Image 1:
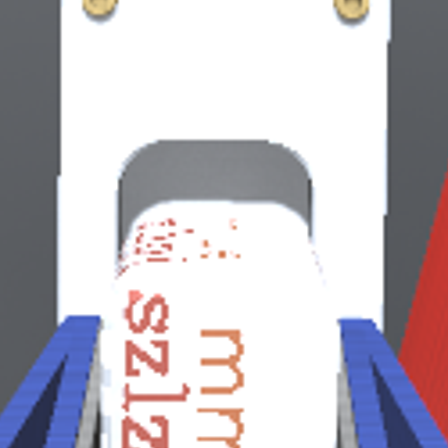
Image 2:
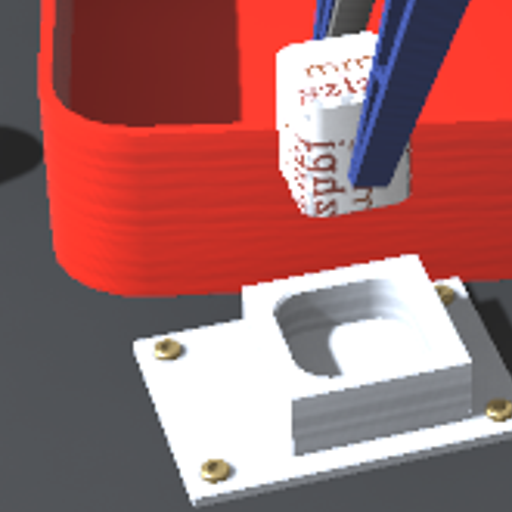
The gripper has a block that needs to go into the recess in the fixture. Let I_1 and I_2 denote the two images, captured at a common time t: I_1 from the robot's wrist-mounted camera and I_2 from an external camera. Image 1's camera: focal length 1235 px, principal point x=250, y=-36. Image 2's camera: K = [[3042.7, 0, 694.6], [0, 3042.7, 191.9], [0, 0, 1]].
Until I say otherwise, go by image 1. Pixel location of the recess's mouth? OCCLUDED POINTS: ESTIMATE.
x=214, y=242

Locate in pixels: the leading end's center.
x=217, y=312

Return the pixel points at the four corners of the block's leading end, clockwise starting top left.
x=130, y=224, x=306, y=226, x=303, y=399, x=127, y=399

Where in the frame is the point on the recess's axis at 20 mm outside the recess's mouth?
x=214, y=286

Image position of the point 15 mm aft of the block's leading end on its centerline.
x=218, y=362

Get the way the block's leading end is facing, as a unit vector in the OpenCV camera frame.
[-0.04, -0.04, 1.00]

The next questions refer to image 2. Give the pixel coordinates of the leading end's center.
x=345, y=181

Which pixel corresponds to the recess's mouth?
x=355, y=324

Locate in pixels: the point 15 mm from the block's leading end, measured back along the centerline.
x=343, y=114

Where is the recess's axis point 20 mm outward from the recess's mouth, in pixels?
x=354, y=241

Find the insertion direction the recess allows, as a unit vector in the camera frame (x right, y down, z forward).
[-0.05, 0.80, 0.59]

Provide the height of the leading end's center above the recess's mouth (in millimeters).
33.9

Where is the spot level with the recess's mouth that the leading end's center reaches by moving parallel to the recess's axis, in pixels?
x=348, y=324

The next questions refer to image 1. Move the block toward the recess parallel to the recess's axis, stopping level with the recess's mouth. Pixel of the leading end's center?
x=217, y=233

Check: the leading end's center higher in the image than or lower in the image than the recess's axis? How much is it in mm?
1.3 mm higher

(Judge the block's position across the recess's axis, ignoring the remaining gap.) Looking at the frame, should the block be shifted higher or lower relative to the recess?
Lower

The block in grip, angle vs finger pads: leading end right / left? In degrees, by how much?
1.2 deg left

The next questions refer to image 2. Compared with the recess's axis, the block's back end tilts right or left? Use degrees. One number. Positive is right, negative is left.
-0.1
